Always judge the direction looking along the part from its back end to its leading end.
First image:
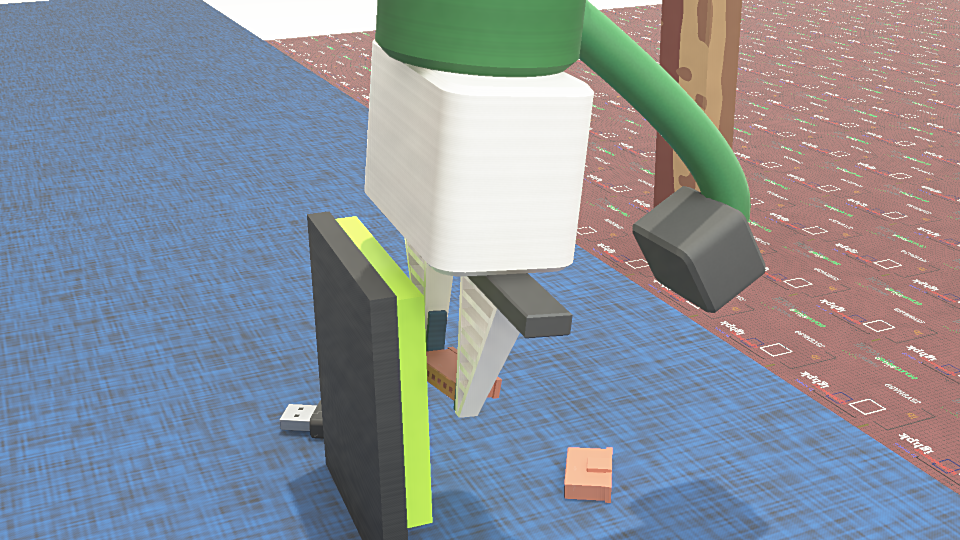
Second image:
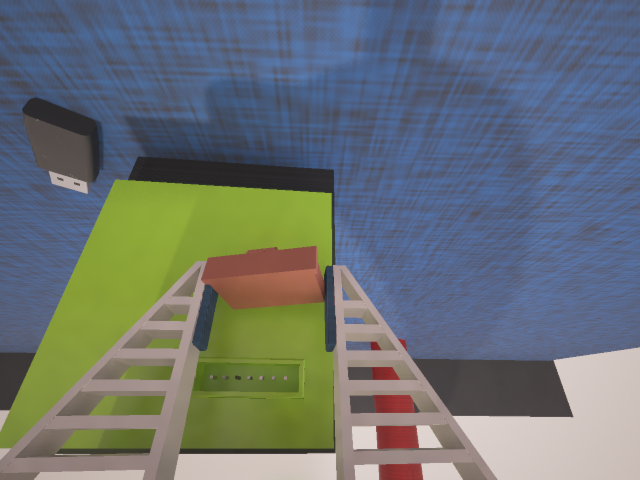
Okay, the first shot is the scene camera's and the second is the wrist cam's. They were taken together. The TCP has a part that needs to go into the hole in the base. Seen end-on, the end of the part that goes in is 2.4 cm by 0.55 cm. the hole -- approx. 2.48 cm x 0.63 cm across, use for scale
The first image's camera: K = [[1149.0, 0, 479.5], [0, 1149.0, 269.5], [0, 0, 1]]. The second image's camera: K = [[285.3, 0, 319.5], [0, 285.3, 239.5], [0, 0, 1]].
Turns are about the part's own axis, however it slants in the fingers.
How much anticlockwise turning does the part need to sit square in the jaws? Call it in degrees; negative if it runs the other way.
2
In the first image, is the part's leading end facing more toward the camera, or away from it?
Toward
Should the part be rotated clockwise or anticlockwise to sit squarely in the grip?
Anticlockwise
